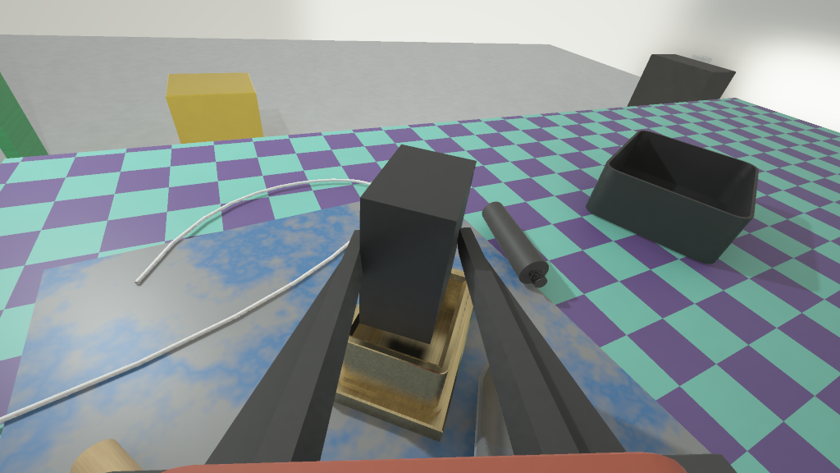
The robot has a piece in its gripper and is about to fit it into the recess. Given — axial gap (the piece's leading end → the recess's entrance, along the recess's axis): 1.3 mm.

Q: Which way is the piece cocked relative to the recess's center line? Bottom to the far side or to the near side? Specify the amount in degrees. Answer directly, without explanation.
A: 0°
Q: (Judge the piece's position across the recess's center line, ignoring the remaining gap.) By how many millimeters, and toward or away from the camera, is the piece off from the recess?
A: 2.8 mm away from the camera.
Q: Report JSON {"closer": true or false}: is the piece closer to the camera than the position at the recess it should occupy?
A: {"closer": false}
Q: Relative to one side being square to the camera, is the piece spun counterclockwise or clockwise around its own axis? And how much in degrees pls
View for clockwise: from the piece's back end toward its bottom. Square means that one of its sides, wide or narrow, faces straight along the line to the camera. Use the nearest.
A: Clockwise, 11°
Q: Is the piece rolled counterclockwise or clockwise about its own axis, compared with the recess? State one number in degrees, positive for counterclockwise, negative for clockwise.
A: 2
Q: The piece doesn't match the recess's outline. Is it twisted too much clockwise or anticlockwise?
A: anticlockwise
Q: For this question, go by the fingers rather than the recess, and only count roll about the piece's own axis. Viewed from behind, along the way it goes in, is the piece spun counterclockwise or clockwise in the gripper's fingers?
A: clockwise
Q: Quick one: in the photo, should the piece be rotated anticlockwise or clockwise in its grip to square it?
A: It should be rotated anticlockwise in its grip.
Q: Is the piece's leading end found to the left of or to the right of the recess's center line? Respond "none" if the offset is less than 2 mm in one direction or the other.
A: Left
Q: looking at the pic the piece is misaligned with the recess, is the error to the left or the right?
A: to the left
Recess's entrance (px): (413,303)
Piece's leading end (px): (408,296)
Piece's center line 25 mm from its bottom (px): (413,259)
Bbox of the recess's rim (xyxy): [352, 258, 464, 362]
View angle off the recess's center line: 41°
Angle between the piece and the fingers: 74°
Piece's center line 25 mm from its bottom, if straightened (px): (413,259)
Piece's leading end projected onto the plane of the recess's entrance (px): (408,298)
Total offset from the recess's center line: 3.9 mm
